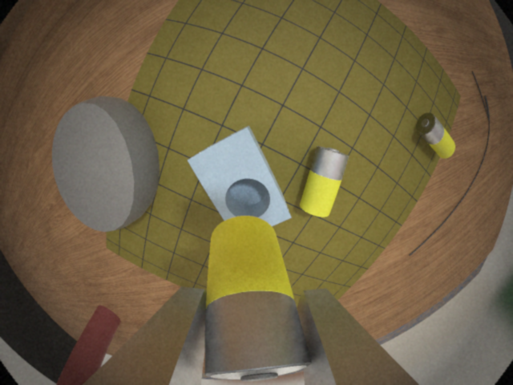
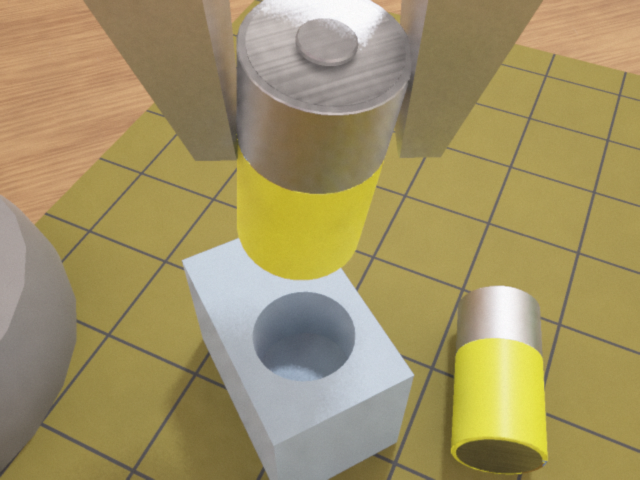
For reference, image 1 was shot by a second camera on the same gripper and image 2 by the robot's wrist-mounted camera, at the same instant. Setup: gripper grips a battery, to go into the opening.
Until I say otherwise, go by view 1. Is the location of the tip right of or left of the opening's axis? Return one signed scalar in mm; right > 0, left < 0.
-1
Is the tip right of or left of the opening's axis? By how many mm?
Left, 1 mm
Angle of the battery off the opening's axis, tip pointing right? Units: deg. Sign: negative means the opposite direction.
-6.3
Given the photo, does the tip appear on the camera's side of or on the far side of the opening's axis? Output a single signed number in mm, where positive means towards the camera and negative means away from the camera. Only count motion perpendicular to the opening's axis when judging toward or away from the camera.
1
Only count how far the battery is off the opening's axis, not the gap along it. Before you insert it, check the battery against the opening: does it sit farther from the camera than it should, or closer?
Closer
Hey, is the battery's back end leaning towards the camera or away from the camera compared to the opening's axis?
Away
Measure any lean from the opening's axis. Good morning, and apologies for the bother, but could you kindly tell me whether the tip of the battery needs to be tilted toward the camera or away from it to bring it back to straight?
Away
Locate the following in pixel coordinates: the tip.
(243, 241)
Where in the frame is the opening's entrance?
(247, 200)
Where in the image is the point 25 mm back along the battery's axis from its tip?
(249, 295)
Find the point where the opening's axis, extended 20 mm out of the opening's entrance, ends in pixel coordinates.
(246, 216)
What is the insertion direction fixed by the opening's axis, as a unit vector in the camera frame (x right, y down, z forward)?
[-0.02, -0.37, 0.93]
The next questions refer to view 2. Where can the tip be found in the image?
(298, 226)
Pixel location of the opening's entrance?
(304, 334)
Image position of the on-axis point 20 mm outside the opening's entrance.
(303, 290)
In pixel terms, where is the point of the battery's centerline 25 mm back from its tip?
(310, 153)
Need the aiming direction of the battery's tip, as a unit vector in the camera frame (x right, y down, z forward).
[-0.11, 0.51, 0.85]
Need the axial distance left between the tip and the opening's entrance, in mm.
43 mm
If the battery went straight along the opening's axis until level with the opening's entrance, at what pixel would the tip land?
(302, 331)
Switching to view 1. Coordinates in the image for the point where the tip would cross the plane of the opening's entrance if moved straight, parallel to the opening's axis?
(246, 198)
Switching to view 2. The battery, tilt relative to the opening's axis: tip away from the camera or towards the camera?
Away
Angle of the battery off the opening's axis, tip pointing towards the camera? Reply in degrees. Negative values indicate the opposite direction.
-8.5
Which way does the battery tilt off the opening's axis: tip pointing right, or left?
Left
